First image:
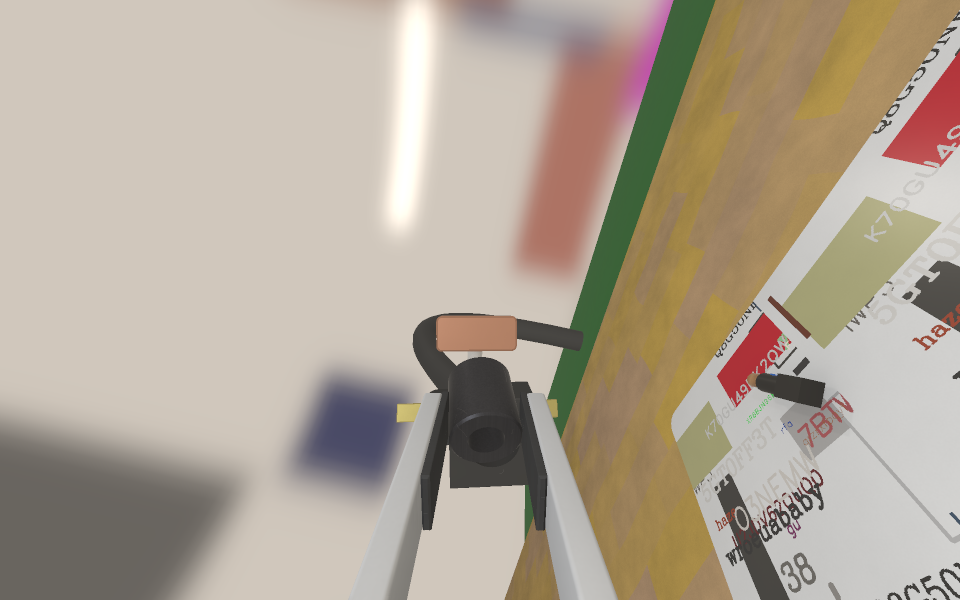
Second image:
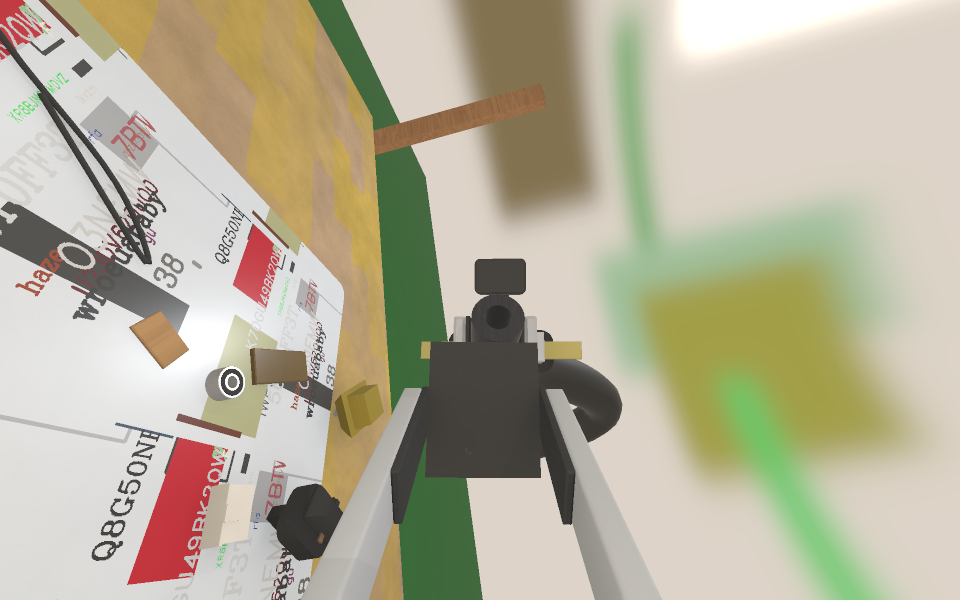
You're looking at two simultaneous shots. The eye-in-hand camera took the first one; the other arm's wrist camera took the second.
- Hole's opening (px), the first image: (493, 443)
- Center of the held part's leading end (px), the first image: (479, 381)
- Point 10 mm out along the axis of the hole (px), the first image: (495, 458)
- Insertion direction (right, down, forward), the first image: [-0.07, -0.21, 0.98]
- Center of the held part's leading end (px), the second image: (498, 316)
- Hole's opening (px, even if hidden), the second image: (481, 401)
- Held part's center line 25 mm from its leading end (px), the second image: (494, 341)
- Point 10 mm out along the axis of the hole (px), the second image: (481, 400)
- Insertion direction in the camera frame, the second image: [0.01, -0.22, -0.98]
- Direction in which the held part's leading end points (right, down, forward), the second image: [0.04, -0.51, -0.86]
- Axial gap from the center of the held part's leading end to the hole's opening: 12.8 mm
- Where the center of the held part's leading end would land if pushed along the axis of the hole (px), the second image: (499, 311)
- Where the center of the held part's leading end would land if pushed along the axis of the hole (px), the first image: (477, 368)
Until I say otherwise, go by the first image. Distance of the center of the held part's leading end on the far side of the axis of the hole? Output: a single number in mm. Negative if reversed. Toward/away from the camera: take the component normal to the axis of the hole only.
-34.8
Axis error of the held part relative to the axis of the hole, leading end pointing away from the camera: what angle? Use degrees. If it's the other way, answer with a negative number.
-18.1
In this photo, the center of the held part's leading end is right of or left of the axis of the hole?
Left
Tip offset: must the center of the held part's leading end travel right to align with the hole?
Yes
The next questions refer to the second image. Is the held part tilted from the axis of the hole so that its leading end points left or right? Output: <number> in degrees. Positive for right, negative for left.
2.2
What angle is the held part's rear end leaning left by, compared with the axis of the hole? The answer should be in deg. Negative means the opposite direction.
2.2
